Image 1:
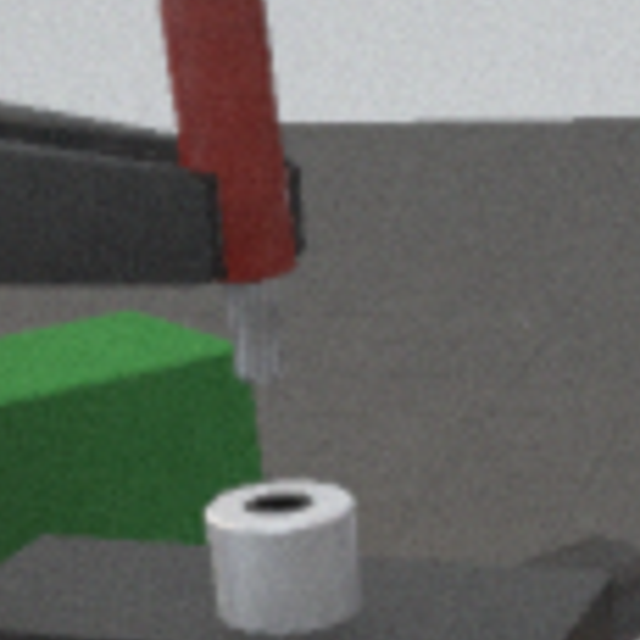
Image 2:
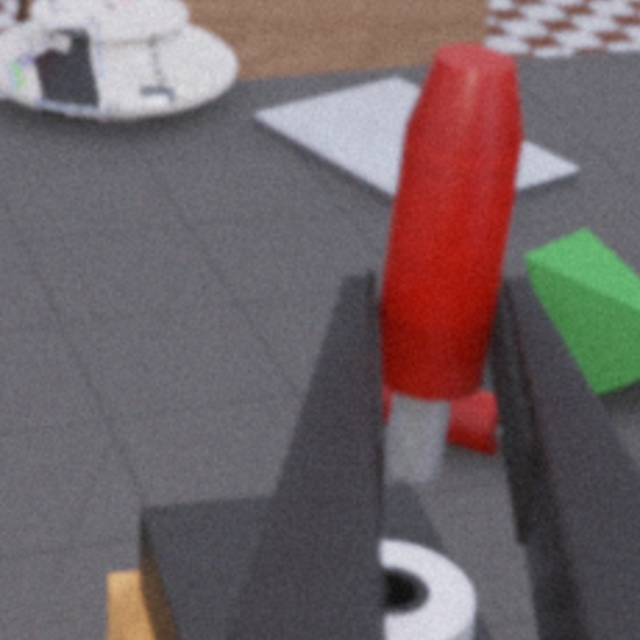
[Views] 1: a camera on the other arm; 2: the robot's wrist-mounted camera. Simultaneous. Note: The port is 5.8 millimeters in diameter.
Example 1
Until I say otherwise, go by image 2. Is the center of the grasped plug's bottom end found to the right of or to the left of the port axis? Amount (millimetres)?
1 mm right
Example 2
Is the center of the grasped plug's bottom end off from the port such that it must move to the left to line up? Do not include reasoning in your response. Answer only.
Yes
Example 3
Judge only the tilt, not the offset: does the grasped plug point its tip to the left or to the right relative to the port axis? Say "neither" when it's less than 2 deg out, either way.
Left
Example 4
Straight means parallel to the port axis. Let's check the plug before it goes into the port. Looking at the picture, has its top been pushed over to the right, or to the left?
Right
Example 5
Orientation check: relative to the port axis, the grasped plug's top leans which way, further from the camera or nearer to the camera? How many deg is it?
1.1 deg further
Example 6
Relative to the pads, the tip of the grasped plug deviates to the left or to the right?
Left
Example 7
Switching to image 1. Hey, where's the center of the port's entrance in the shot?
x=279, y=503
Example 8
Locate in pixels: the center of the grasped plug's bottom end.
x=262, y=378
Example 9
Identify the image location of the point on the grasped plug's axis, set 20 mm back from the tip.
x=234, y=173
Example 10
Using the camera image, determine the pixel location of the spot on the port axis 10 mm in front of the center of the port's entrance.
x=269, y=412
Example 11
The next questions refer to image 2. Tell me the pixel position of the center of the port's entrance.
x=388, y=590
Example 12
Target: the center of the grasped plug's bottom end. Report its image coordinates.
x=411, y=471
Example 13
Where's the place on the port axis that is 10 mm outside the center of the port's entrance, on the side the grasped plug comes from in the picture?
x=396, y=506
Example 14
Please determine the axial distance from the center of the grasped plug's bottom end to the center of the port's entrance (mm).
14
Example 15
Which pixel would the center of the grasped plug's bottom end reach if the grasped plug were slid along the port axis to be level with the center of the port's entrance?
x=399, y=588
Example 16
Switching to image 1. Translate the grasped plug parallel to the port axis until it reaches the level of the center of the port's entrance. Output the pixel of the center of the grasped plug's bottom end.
x=276, y=507
